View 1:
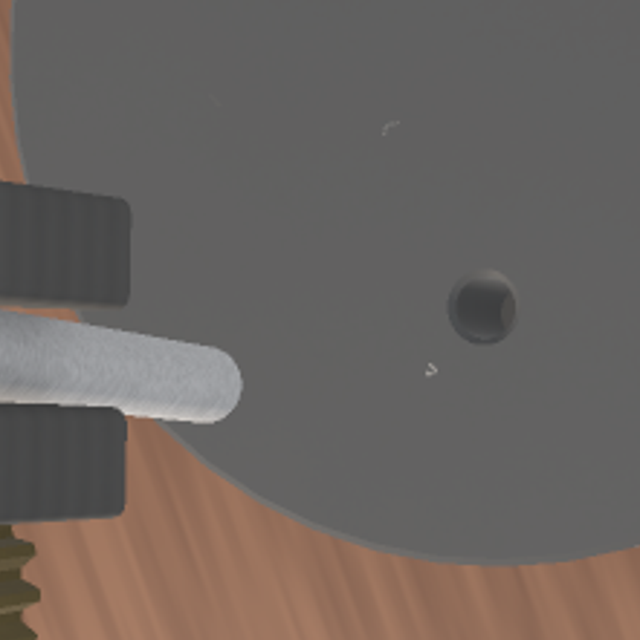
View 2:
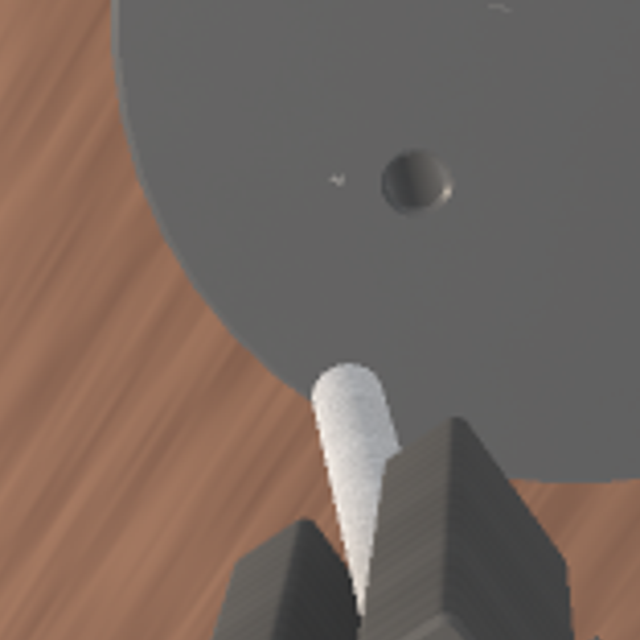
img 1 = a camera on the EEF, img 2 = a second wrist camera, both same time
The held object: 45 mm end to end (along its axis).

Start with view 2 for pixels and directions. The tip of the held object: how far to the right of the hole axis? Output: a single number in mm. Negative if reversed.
-11
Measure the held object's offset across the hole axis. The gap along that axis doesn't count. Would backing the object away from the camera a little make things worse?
No
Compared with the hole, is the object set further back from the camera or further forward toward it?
Further forward
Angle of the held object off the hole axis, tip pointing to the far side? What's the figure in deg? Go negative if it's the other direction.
1
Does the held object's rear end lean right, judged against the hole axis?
yes
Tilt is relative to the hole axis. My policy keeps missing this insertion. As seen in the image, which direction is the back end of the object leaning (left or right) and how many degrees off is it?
Right, 2 degrees
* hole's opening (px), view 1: [483, 307]
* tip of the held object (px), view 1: [205, 384]
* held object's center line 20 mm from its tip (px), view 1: [98, 369]
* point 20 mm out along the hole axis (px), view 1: [426, 298]
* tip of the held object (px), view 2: [347, 396]
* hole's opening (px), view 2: [417, 183]
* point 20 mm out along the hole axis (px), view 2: [434, 249]
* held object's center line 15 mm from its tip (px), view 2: [366, 468]
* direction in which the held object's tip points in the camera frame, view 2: [-0.15, -0.40, 0.91]
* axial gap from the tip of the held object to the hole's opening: 57 mm
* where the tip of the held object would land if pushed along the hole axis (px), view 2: [315, 179]
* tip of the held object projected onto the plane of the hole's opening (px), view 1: [417, 388]
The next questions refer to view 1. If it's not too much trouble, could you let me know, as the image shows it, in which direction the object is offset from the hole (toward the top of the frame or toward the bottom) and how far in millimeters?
Toward the bottom of the frame, 9 mm
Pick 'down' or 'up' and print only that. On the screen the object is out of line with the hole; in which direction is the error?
down
